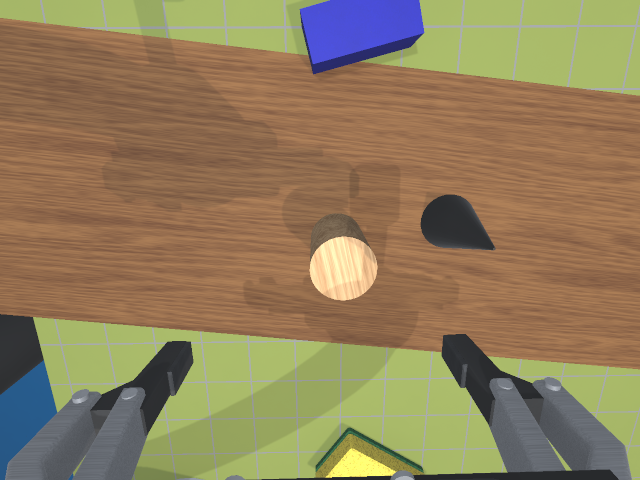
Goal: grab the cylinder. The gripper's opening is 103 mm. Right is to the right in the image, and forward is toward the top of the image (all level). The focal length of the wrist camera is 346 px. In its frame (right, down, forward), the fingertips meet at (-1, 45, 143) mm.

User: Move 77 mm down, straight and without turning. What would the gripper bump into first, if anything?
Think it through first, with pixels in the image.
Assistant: Path of the gripper's tip: (317, 348) to (316, 278)
Height above the table: 131 mm to 53 mm
Nothing is in the way.
Answer: Nothing

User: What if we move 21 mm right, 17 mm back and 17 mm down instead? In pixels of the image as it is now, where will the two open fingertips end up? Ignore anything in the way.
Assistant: (252, 361) and (469, 356)

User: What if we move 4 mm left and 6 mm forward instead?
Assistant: (180, 337) and (432, 331)

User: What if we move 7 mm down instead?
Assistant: (198, 341) and (436, 335)

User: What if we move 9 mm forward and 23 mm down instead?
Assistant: (207, 305) and (426, 300)

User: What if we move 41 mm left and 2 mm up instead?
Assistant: (90, 354) and (343, 348)

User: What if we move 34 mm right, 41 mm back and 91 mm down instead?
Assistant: (291, 326) and (438, 323)

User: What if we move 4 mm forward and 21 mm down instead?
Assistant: (206, 317) and (427, 312)

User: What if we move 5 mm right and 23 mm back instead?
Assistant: (210, 398) and (449, 392)
